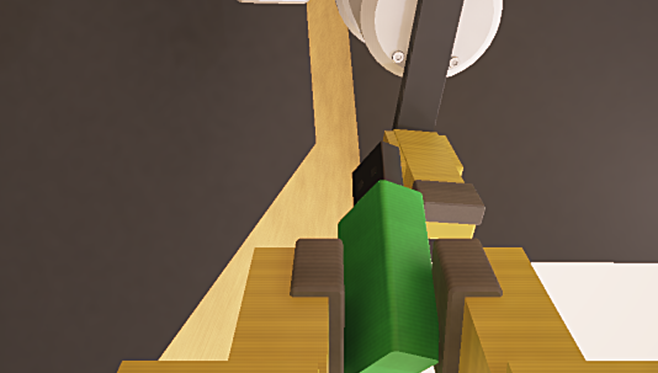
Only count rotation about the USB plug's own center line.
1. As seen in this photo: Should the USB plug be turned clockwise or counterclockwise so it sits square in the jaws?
Counterclockwise
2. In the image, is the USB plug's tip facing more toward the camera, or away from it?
Away
